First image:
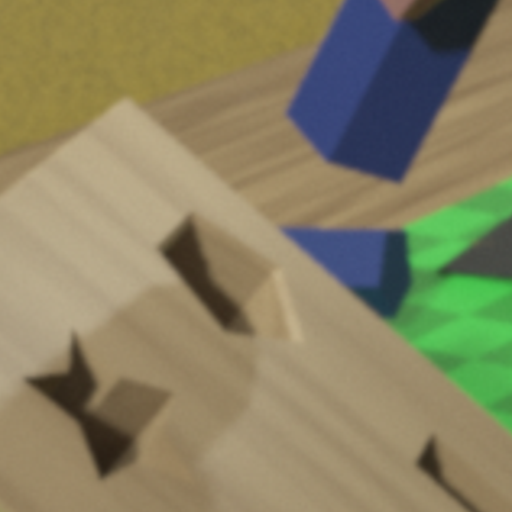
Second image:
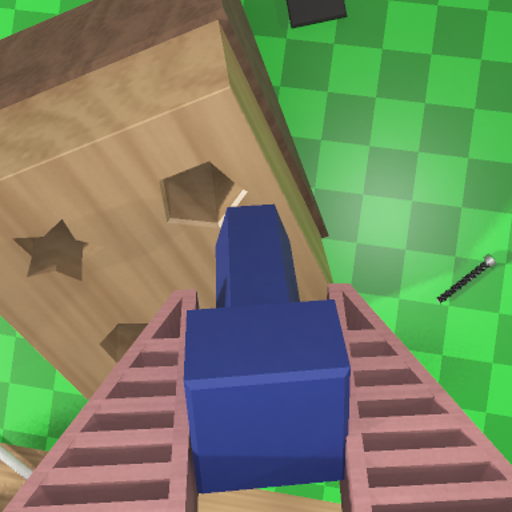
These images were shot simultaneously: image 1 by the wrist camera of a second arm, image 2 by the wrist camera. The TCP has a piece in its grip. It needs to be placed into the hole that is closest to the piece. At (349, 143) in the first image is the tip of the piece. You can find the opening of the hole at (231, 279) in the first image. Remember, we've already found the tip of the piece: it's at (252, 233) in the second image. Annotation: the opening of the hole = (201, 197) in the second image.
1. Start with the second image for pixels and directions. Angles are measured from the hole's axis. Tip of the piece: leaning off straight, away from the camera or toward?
Away

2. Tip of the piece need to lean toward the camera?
Yes

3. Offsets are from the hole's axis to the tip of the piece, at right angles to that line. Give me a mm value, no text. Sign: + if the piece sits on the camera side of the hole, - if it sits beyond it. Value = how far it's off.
3.1

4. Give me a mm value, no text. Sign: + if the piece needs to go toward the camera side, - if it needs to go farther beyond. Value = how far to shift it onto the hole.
-3.1

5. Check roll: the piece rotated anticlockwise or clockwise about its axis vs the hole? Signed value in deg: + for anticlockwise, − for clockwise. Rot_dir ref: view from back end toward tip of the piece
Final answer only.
-20

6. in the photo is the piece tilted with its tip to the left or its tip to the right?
right

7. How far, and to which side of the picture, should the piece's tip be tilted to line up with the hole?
3° to the left

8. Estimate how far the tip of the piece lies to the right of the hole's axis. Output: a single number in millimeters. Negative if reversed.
+10.6
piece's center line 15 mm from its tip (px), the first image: (403, 40)
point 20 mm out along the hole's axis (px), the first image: (331, 159)
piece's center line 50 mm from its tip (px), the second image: (267, 396)
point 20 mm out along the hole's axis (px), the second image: (207, 254)
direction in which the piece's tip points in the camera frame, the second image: [-0.10, -0.50, 0.86]
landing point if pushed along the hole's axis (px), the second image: (243, 181)
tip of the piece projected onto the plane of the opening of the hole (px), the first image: (261, 249)
